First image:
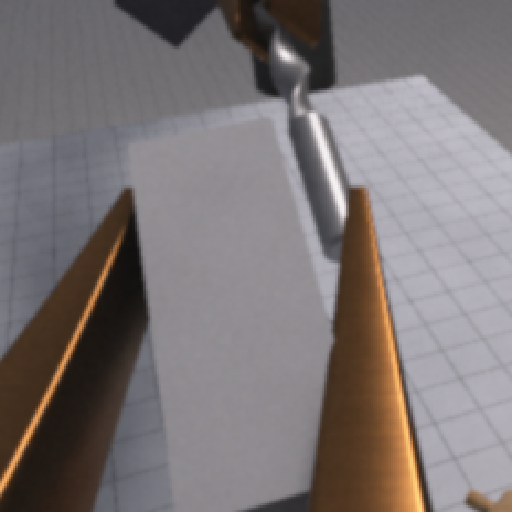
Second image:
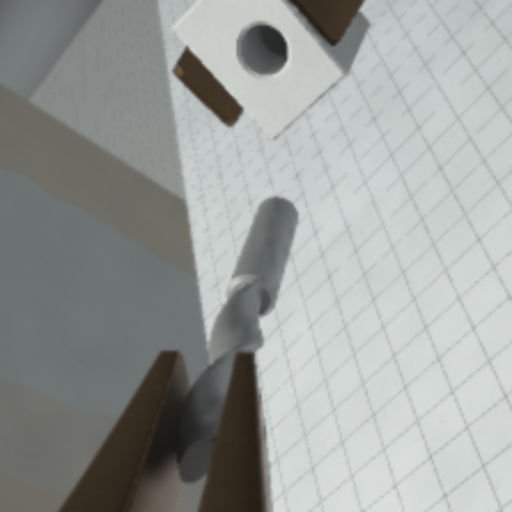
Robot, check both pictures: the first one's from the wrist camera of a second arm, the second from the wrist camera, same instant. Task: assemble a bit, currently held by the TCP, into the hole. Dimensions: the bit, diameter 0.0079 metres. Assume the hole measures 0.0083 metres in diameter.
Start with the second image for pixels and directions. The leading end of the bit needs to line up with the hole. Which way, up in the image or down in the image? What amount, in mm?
29.0 mm up
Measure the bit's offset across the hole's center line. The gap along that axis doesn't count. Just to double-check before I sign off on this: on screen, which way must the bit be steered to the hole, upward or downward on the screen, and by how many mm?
Upward, 29.0 mm
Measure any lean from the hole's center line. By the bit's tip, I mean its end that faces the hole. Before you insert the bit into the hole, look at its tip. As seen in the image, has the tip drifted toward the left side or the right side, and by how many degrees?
The left side, 2 degrees
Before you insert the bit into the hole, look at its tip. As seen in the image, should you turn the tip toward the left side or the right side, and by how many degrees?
The right side, 2 degrees
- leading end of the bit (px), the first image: [347, 251]
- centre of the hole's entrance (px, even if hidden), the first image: [212, 191]
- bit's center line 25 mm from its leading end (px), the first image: [315, 150]
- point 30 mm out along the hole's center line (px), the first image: [183, 53]
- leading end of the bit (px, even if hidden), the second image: [278, 214]
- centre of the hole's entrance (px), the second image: [263, 51]
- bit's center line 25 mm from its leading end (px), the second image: [257, 277]
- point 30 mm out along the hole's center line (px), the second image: [224, 94]
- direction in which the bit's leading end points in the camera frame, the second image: [0.02, -0.57, 0.82]
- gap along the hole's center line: 0.3 mm
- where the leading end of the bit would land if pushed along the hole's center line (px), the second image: [278, 214]
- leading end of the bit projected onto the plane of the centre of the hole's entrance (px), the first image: [348, 253]
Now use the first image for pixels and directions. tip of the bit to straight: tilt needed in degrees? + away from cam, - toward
+3°
